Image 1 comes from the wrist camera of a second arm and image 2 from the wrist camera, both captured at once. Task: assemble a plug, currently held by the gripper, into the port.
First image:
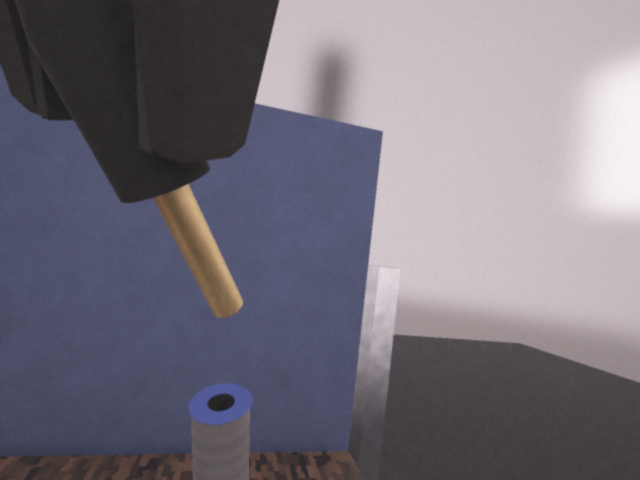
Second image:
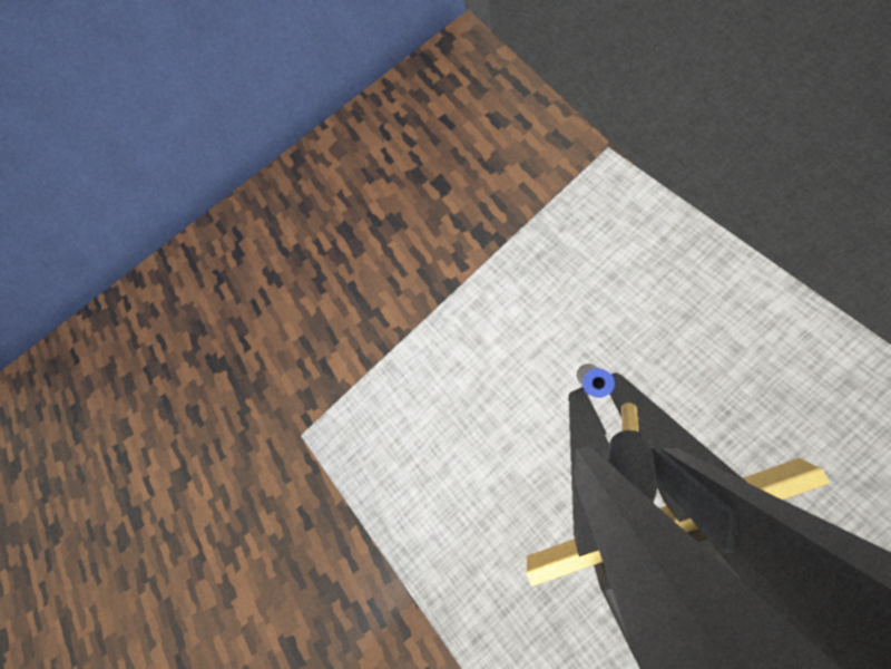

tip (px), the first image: (230, 310)
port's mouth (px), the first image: (221, 402)
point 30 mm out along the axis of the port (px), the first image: (220, 216)
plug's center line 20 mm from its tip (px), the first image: (158, 165)
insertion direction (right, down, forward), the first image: [-0.06, 0.98, 0.21]
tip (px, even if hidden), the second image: (628, 407)
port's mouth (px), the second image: (598, 383)
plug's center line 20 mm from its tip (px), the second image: (630, 451)
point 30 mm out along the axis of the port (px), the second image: (617, 398)
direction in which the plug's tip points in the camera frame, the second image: [0.35, -0.39, 0.85]
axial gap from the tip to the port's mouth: 18.7 mm
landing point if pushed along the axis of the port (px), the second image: (615, 397)
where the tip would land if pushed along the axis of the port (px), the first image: (229, 432)
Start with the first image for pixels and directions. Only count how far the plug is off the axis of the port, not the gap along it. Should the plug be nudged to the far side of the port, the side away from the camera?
Yes
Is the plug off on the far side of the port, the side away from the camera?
No
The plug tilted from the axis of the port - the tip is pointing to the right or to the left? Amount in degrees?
22° right
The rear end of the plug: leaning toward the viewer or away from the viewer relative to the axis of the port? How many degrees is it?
11° toward
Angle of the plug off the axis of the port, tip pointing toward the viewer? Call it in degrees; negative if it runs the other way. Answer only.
-11
